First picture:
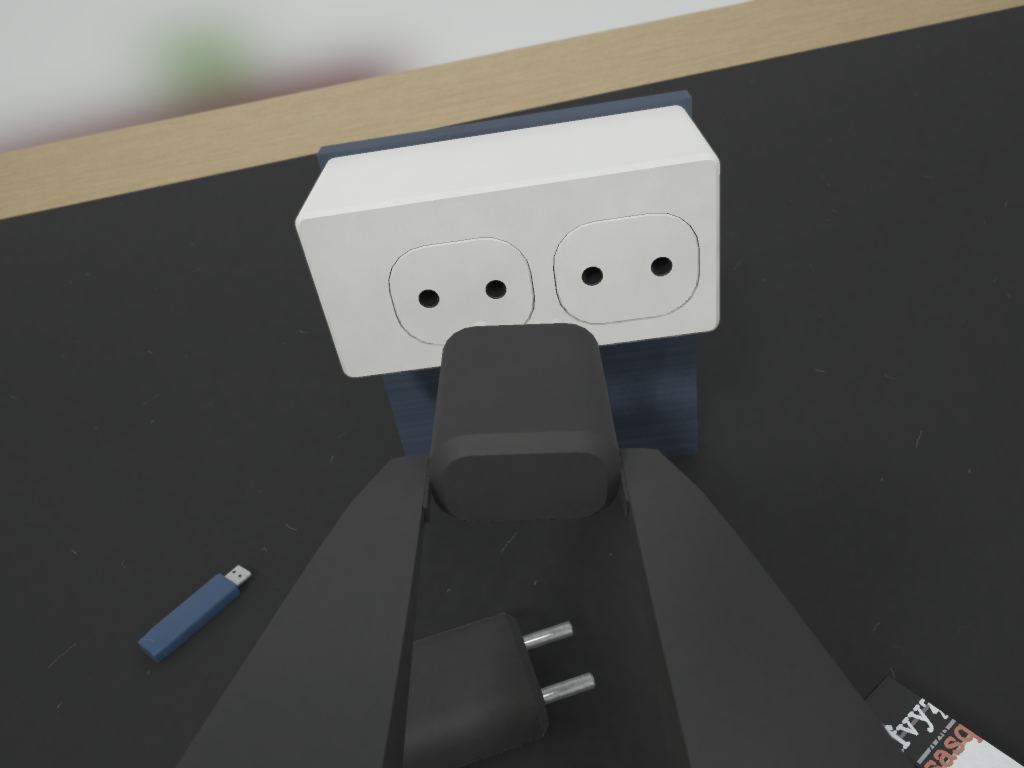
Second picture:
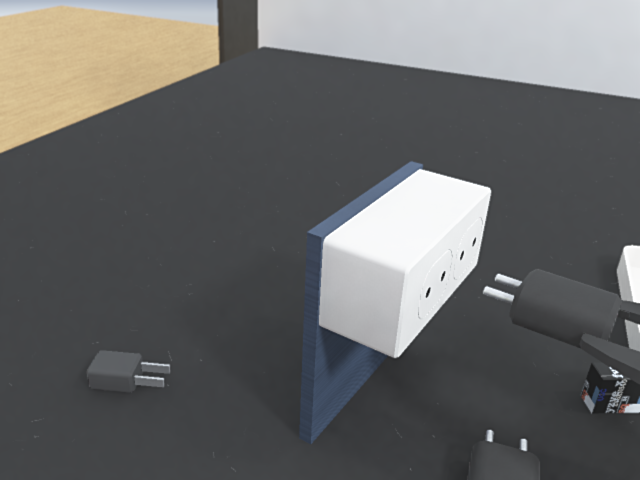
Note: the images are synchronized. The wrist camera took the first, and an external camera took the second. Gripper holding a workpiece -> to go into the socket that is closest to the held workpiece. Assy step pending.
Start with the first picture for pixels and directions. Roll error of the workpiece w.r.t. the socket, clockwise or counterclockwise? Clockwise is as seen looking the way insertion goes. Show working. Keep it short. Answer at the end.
Across its leading end, its midline runs from (473, 327) to (565, 323)
Matched to the socket, that would run from (474, 331) to (565, 319)
So it's rolled about 6° clockwise
Answer: Clockwise
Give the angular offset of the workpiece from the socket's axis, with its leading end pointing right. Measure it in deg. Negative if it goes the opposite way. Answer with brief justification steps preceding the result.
Leading end at (519, 325)
50 mm back along its center line: (524, 453)
If it were straight, that would be at (524, 453)
The difference has a component of 0.0 px right
At about 5.02 px/mm, that's 0.0 / 5.02 = 0.0 mm
Its rear end leans asin(0.0 / 50) = 0° that way
Answer: 0
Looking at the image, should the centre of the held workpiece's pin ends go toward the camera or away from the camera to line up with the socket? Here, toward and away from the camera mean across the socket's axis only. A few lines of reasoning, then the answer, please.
The first picture: leading end at (519, 325), socket at (462, 294)
The second picture: leading end at (490, 283), socket at (435, 284)
Let g be the gap along the axis, d the offset away from the first picture's camera, and s the offset to the right in the first picture
s ≈ 15.4 mm
In the first picture it looks 6.4 mm out along the axis: 0.47 g + 0.88 d - 0.07 s = 6.4
In the second picture it looks 26.0 mm out along the axis: 0.96 g + 0.11 d + 0.25 s = 26.0
Solving: g = 23.5 mm, d = -4.1 mm
Answer: Away
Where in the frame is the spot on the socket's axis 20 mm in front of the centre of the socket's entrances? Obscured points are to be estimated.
(458, 331)
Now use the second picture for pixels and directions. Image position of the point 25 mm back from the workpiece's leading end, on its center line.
(538, 300)
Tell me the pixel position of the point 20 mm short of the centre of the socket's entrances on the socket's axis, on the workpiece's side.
(472, 297)
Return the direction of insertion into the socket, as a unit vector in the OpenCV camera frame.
[-0.84, -0.30, 0.46]
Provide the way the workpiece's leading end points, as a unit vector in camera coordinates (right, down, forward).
[-0.84, -0.30, 0.46]
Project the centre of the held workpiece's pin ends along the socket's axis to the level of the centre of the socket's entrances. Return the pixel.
(448, 269)
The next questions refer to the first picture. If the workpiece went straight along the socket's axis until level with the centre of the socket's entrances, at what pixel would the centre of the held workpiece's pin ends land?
(518, 282)
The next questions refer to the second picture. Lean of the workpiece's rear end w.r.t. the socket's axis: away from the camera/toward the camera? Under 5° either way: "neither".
neither
